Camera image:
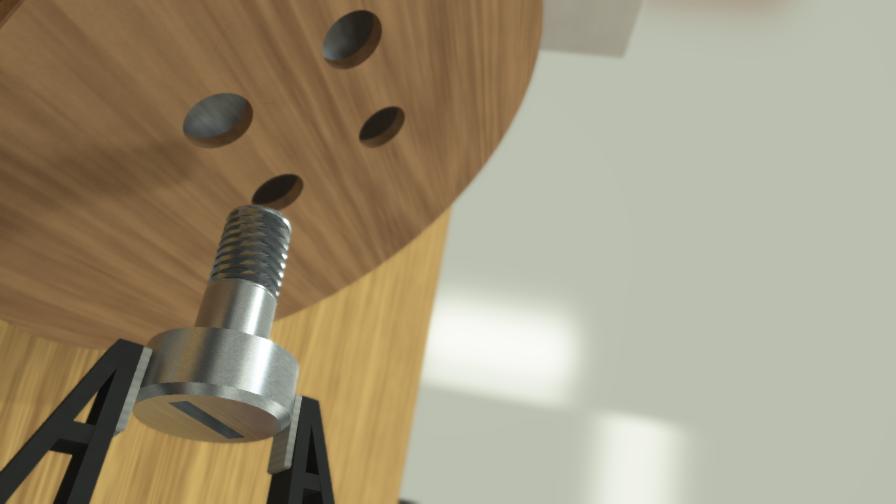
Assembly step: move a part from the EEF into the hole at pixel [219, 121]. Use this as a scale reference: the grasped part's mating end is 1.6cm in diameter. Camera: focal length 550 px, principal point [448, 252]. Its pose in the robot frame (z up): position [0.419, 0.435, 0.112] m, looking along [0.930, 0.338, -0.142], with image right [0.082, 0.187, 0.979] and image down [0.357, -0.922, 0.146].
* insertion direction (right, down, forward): [-0.57, -0.75, 0.34]
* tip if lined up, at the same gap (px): [261, 185]
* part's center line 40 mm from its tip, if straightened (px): [342, 353]
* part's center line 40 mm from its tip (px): [221, 373]
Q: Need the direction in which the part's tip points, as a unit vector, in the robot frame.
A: [0.27, 0.94, -0.21]
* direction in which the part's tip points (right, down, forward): [0.00, -0.80, 0.60]
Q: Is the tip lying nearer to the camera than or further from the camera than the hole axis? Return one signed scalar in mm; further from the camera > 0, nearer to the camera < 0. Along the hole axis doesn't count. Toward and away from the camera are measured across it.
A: 14
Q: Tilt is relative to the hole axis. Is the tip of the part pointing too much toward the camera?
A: No
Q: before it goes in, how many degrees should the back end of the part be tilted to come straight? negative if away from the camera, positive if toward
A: -15°
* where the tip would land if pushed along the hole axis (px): [221, 163]
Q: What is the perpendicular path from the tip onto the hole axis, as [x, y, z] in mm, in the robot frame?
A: [-13.1, 4.5, 4.3]
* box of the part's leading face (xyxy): [230, 204, 290, 241]
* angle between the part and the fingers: 0°
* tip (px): [260, 224]
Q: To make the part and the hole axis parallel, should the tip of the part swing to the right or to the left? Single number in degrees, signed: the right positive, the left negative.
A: -34
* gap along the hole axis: 22 mm
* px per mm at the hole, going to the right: 4.2
